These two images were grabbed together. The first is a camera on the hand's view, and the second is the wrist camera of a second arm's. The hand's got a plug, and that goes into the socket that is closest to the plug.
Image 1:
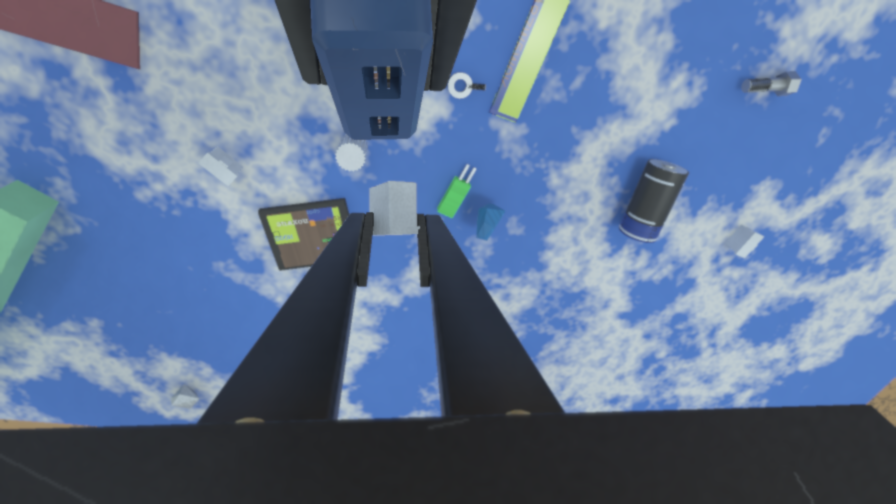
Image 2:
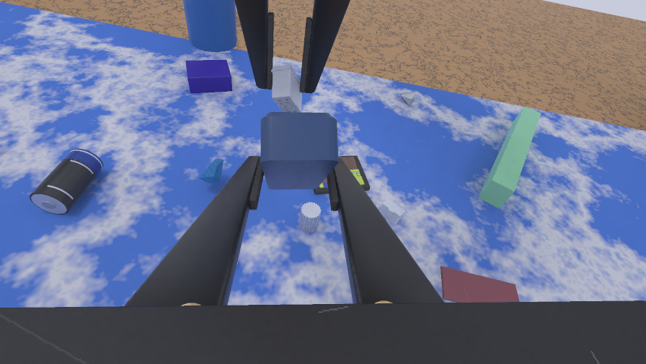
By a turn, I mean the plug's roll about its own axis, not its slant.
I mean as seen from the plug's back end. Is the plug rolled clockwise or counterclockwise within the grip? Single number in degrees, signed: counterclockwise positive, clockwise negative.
-22

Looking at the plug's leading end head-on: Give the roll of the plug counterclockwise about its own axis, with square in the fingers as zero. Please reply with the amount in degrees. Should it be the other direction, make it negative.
22

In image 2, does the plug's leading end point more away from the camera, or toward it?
toward

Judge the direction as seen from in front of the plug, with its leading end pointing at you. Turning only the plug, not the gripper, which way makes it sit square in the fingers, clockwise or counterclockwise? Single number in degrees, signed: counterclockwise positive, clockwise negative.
-22

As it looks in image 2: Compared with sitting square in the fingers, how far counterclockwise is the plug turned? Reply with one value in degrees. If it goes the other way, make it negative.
22
